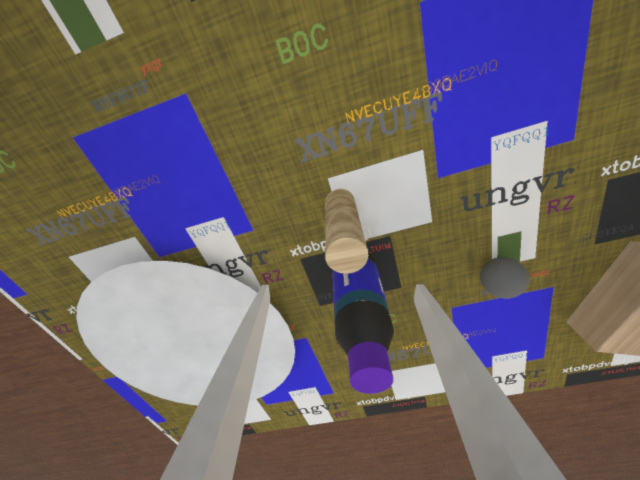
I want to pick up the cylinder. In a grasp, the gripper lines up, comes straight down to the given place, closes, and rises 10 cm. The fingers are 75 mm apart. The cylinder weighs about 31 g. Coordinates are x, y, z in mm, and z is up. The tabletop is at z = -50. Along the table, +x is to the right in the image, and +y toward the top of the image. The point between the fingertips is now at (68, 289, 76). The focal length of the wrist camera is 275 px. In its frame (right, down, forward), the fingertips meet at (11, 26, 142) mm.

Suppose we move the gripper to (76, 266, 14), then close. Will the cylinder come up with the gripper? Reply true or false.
false
